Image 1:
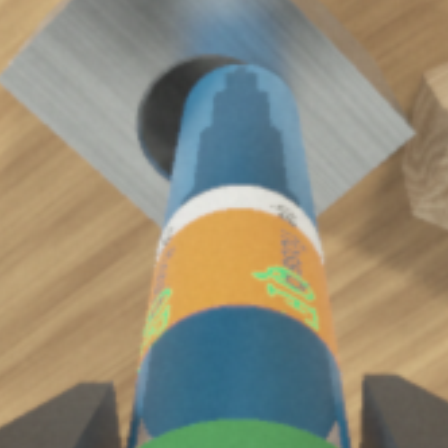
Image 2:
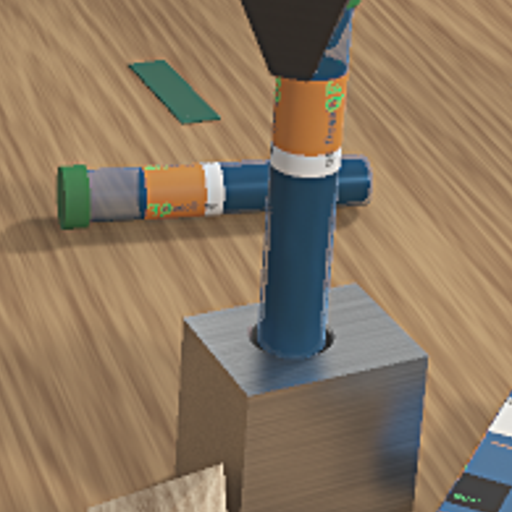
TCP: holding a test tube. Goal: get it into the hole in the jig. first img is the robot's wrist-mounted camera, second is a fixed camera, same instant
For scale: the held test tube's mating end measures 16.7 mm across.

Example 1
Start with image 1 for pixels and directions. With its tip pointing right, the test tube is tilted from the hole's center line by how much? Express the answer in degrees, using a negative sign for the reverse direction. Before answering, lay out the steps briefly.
Tip at (241, 117)
50 mm back along its center line: (239, 265)
If it were straight, that would be at (249, 265)
The difference has a component of 9.9 px left
At about 9.94 px/mm, that's 9.9 / 9.94 = 1.0 mm
Its rear end leans asin(1.0 / 50) = 1° that way, so its tip points right
Answer: 1
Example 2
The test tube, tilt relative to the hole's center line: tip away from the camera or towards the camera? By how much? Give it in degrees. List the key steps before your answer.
If it were straight, the test tube would be seen about 17° from end-on
It's seen about 17° from end-on
Its rear end leans 17 - 17 = 0°
Answer: 0°
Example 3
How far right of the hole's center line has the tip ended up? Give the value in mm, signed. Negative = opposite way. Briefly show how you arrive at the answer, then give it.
Tip at (241, 117), hole at (210, 125)
Gap along the axis ≈ 0.3 mm
Pushed straight in, it lands at (241, 116)
Its miss has a component of 31.2 px right
Scale that way ≈ 6.88 px/mm
Offset = 31.2 / 6.88 = 4.5 mm
Answer: 4.5
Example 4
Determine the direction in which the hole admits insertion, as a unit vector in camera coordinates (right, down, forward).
[-0.04, -0.55, 0.83]
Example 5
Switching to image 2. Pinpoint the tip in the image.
(290, 343)
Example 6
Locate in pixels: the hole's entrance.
(291, 334)
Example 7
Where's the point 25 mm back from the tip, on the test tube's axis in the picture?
(297, 252)
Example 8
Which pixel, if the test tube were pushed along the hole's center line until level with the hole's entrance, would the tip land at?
(290, 344)
